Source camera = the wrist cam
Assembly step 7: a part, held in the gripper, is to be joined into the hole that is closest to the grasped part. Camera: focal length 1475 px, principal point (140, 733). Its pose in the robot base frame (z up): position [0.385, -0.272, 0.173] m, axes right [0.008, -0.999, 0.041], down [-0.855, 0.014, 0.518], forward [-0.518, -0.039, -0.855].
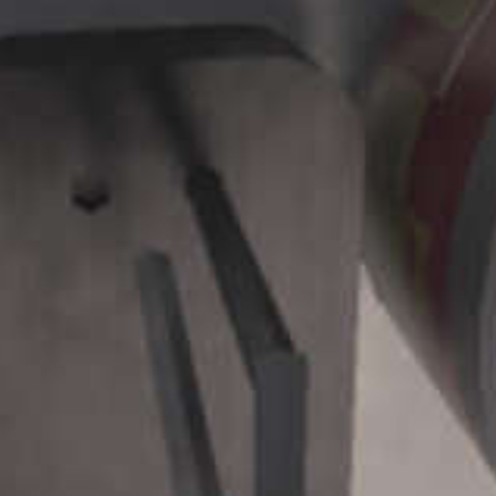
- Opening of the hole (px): (90, 192)
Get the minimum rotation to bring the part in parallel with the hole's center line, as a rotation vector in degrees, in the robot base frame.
[-3, 14, 0]
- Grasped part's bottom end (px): (152, 266)
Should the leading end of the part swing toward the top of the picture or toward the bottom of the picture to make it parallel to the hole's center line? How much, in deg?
Down, 14 degrees
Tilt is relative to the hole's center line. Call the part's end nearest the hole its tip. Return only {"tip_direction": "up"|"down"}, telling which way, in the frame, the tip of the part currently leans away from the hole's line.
{"tip_direction": "up"}
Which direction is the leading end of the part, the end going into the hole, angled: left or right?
left
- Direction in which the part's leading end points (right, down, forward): [-0.09, -0.71, 0.70]
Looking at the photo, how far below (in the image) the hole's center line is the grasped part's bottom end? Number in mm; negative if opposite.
1.5
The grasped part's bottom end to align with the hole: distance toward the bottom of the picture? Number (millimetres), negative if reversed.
-1.5
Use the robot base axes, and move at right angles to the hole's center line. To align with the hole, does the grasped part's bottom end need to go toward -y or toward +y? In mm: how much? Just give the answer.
+y, 4.8 mm
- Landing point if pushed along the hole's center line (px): (141, 208)
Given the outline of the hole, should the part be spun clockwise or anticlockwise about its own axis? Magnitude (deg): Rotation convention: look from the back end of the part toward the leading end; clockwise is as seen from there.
Clockwise, 5 degrees
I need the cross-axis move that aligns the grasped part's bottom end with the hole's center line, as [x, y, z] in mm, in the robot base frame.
[1.5, 4.8, 0.0]
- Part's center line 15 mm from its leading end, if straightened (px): (162, 317)
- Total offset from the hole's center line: 5.1 mm
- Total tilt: 15 degrees
